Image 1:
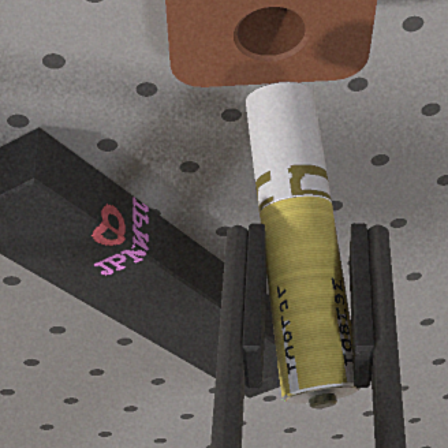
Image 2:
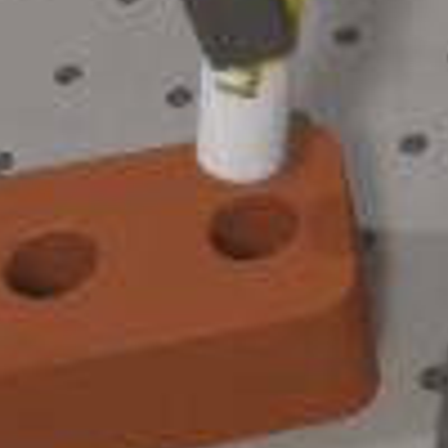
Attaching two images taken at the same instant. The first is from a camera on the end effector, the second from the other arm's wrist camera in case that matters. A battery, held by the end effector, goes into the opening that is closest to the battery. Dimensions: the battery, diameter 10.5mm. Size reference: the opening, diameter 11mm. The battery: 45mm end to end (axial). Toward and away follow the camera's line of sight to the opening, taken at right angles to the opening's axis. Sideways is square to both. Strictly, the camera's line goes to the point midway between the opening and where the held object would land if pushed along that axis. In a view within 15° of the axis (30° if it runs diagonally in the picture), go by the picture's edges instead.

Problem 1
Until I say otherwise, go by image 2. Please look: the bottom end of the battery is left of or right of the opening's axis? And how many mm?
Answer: 1 mm right

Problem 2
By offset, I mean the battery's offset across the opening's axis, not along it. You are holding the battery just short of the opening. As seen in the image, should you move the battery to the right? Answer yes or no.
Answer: No

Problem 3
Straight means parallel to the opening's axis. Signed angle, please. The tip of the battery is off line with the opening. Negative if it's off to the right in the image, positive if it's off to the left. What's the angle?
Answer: 14.9°

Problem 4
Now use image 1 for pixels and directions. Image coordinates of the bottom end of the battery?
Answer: [279, 96]

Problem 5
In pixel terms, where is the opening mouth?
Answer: [271, 34]

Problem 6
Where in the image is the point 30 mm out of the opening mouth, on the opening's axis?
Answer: [291, 186]

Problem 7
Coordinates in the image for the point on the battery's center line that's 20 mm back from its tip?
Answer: [297, 220]

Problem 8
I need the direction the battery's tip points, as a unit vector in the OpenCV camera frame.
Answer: [-0.14, -0.87, 0.47]

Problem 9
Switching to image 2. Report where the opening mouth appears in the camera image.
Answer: [253, 223]

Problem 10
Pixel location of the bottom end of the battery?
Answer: [241, 154]

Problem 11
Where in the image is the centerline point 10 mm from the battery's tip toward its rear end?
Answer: [247, 92]

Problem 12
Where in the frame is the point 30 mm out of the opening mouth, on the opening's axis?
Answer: [203, 51]

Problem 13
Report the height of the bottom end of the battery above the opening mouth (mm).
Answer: 12

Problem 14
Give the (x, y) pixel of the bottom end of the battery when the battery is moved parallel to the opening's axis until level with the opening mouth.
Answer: [260, 221]

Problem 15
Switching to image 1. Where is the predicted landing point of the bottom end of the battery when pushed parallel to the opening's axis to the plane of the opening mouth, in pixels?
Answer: [272, 38]

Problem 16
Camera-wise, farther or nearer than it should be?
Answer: Farther

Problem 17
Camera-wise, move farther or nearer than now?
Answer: Nearer
